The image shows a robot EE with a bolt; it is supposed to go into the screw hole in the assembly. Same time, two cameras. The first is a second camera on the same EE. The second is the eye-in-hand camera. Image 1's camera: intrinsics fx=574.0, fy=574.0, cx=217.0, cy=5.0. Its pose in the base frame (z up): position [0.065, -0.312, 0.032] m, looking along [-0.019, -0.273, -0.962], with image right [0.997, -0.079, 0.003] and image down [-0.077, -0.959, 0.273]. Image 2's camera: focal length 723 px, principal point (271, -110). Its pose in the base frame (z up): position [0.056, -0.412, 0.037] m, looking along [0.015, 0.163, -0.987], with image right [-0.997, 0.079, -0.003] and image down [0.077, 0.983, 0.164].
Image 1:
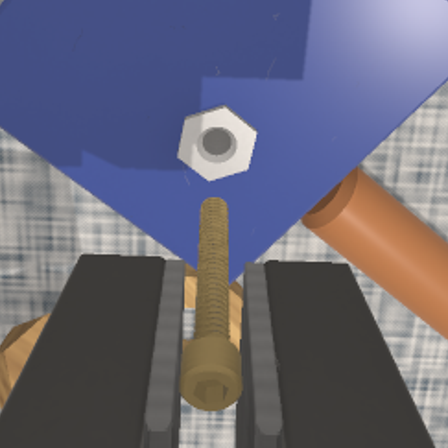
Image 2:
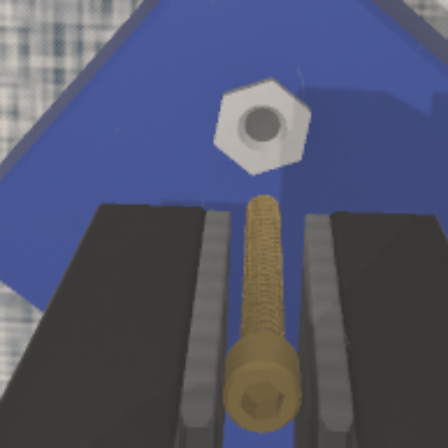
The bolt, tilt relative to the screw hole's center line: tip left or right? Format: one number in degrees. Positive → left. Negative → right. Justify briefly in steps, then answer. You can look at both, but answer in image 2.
Tip at (263, 209)
20 mm back along its center line: (262, 334)
If it were straight, that would be at (260, 345)
The difference has a component of 2.0 px right
At about 11.36 px/mm, that's 2.0 / 11.36 = 0.2 mm
Its rear end leans asin(0.2 / 20) = 1° that way, so its tip points left
=> 1
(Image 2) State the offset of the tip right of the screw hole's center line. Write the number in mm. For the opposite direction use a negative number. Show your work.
Tip at (263, 209), screw hole at (262, 128)
Gap along the axis ≈ 18.3 mm
Pushed straight in, it lands at (265, 131)
Its miss has a component of 2.9 px right
Scale that way ≈ 7.13 px/mm
Offset = 2.9 / 7.13 = 0.4 mm
=> 0.4
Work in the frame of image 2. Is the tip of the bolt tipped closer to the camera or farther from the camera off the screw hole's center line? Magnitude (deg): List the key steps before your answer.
If it were straight, the bolt would be seen about 33° from end-on
It's seen about 30° from end-on
Its rear end leans 33 - 30 = 3° closer to the camera, so its tip points farther from the camera
=> Farther, 3°
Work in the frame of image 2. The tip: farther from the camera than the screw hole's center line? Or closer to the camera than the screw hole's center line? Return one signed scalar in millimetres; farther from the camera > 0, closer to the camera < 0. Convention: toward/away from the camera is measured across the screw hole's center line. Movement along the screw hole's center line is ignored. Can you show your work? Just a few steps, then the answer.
Image 2: tip at (263, 209), screw hole at (262, 128)
Image 1: tip at (214, 207), screw hole at (216, 145)
Let g be the gap along the axis, d the offset away from image 2's camera, and s the offset to the right in image 2
s ≈ 0.4 mm
In image 2 it looks 8.9 mm out along the axis: 0.46 g + 0.89 d = 8.9
In image 1 it looks 8.6 mm out along the axis: 0.49 g - 0.87 d - 0.03 s = 8.6
Solving: g = 18.4 mm, d = 0.5 mm
=> 0.5
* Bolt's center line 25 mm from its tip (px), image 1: (211, 370)
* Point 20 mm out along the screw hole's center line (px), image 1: (217, 217)
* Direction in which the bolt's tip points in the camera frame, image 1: [0.01, -0.33, 0.95]
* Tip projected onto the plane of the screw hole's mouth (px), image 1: (214, 142)
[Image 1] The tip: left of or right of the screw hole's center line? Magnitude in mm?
Left, 0.4 mm
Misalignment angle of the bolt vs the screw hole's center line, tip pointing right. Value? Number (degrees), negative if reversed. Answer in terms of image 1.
1
